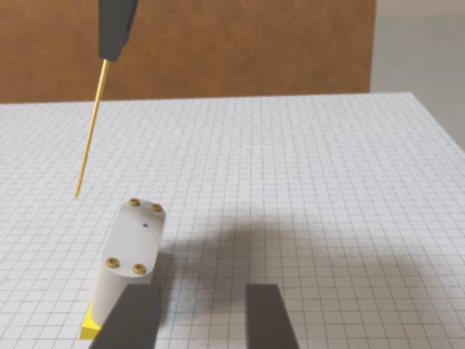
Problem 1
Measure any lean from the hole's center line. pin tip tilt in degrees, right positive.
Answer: -2
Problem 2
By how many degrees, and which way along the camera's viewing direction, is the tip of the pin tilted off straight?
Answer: 16° toward the camera
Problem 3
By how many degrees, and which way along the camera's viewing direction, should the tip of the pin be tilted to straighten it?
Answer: 16° away from the camera
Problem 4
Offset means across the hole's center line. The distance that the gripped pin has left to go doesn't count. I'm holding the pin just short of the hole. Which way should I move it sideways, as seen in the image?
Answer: Right.
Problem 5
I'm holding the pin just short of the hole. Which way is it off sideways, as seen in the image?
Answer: Left.
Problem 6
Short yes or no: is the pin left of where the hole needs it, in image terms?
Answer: Yes
